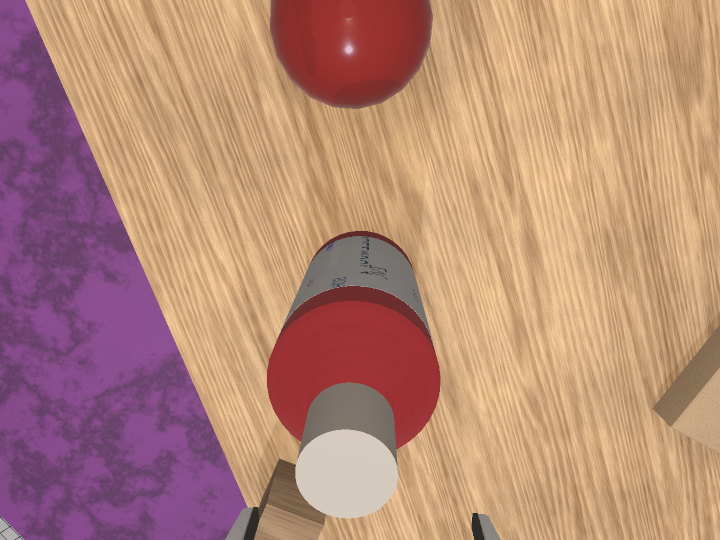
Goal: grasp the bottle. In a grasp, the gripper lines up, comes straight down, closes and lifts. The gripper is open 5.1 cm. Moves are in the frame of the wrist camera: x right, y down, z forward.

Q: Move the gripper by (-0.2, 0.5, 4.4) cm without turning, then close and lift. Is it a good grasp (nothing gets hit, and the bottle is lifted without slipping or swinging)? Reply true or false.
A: false

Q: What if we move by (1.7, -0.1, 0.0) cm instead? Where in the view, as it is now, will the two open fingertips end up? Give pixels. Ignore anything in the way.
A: (330, 509) and (544, 515)

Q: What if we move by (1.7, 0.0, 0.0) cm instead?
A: (329, 513) and (542, 519)
